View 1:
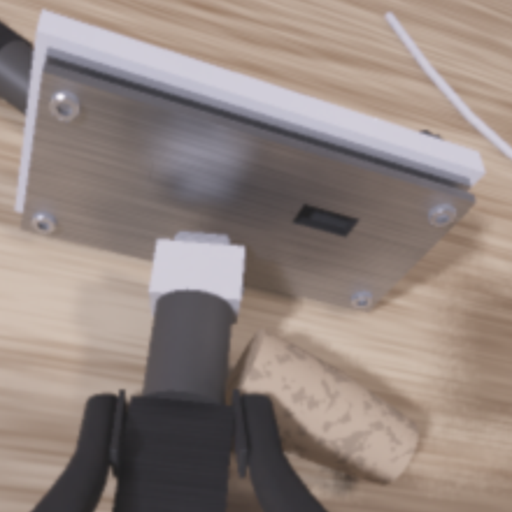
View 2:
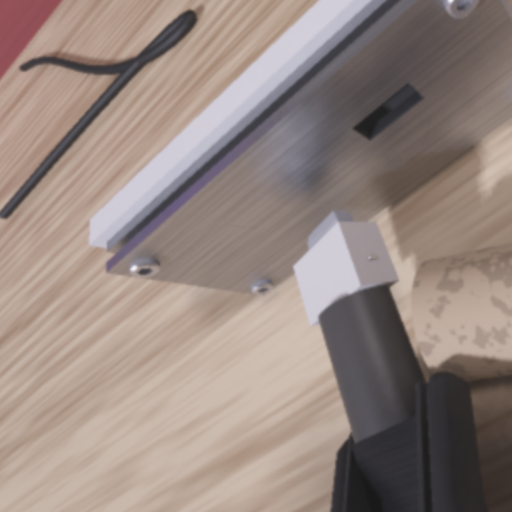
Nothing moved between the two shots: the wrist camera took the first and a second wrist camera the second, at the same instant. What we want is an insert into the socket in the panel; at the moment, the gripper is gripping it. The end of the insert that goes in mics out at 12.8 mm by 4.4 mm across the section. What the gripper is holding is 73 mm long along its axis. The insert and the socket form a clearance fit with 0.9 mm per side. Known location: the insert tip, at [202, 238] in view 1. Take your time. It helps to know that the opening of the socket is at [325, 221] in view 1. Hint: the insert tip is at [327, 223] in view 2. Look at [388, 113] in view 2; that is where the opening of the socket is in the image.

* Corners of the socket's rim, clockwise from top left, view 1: [304, 204], [359, 219], [345, 236], [292, 222]
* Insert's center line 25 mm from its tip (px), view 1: [191, 328]
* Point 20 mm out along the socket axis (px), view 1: [333, 285]
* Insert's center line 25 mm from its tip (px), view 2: [362, 327]
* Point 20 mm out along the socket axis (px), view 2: [425, 187]
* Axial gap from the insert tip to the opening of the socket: 6.7 mm
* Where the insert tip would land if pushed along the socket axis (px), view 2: [319, 201]
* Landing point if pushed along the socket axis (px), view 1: [203, 218]

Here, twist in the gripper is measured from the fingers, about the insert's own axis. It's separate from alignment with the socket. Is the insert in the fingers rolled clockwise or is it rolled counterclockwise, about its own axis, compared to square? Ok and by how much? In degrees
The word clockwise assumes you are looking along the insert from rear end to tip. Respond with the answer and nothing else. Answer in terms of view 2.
0 deg

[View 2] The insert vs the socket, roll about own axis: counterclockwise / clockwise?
Counterclockwise

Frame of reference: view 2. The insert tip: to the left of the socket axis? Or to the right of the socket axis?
Left

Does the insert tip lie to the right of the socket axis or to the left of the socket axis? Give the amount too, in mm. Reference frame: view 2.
21.3 mm left

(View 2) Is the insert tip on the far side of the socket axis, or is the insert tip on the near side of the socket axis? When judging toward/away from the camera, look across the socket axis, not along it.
Far side

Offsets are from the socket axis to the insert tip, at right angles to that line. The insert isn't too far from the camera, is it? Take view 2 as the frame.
Yes, it is.

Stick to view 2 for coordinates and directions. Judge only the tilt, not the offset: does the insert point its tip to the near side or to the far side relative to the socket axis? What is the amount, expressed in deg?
7 deg to the near side
